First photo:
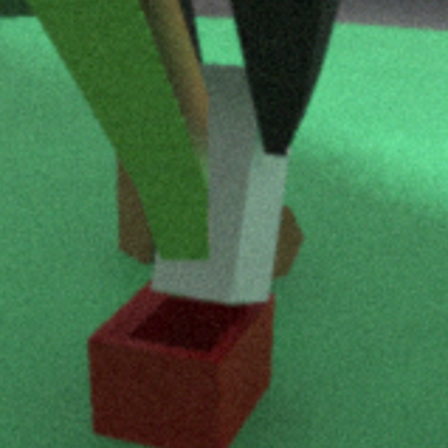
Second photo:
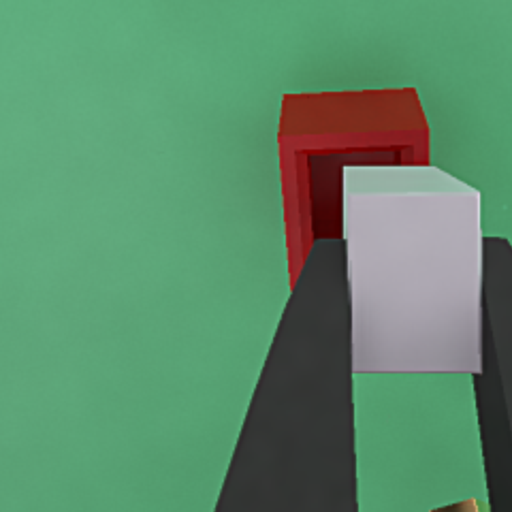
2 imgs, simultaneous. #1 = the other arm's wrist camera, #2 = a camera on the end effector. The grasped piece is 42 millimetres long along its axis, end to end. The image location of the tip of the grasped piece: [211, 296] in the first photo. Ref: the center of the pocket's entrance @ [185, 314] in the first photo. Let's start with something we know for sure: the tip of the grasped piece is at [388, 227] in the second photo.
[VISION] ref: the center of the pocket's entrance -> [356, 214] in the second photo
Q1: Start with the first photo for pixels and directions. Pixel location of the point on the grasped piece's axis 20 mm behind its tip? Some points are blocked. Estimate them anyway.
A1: [226, 191]

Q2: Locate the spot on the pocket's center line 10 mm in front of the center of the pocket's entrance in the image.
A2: [185, 267]

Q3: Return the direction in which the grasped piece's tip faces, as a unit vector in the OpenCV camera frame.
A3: [-0.14, 0.97, 0.17]

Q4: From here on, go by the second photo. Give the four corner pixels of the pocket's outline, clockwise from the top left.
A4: [306, 160], [401, 155], [403, 265], [314, 268]

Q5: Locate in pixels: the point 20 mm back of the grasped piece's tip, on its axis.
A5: [398, 248]

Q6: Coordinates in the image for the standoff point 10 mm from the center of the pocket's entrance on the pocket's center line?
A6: [359, 243]

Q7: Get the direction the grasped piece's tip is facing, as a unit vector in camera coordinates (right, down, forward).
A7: [0.05, 0.00, 1.00]

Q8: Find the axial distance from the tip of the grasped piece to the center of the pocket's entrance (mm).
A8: 5

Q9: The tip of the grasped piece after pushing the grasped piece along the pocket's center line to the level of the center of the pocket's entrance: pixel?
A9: [386, 213]

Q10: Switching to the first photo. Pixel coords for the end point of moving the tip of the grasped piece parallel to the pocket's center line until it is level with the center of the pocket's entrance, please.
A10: [211, 319]

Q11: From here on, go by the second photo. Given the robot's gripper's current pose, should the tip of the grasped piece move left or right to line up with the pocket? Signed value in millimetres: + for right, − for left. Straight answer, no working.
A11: -5

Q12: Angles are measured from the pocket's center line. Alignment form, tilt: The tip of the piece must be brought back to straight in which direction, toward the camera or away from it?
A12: The tip must be brought back 21° toward the camera.

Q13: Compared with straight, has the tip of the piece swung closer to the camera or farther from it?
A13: farther

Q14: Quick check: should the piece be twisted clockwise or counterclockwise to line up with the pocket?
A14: counterclockwise

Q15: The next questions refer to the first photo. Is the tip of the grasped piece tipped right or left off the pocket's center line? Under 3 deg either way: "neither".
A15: left

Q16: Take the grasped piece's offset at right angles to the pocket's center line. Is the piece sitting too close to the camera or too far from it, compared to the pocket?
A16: Too close

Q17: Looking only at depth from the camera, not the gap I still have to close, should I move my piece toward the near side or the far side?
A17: Toward the far side.
